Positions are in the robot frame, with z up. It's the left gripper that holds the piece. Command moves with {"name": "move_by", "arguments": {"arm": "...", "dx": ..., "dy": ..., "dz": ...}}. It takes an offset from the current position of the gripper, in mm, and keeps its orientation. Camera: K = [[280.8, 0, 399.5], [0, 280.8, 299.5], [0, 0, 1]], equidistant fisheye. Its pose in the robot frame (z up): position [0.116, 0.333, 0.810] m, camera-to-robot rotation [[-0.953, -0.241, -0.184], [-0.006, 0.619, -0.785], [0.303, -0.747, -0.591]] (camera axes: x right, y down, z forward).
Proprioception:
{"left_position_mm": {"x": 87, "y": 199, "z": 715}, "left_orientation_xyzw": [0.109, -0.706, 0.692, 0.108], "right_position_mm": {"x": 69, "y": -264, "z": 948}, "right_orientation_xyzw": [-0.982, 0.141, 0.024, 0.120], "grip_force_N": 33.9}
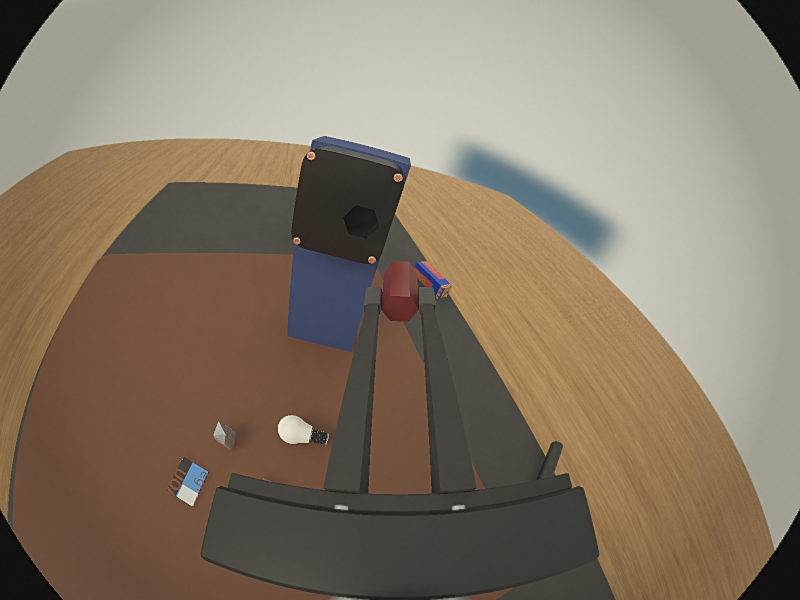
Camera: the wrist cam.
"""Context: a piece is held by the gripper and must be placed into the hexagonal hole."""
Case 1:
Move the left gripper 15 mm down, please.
{"name": "move_by", "arguments": {"arm": "left", "dx": 0, "dy": 0, "dz": -15}}

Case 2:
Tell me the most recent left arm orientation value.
[0.109, -0.706, 0.692, 0.108]

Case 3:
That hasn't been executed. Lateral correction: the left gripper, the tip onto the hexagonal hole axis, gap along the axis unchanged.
{"name": "move_by", "arguments": {"arm": "left", "dx": 34, "dy": 0, "dz": 20}}
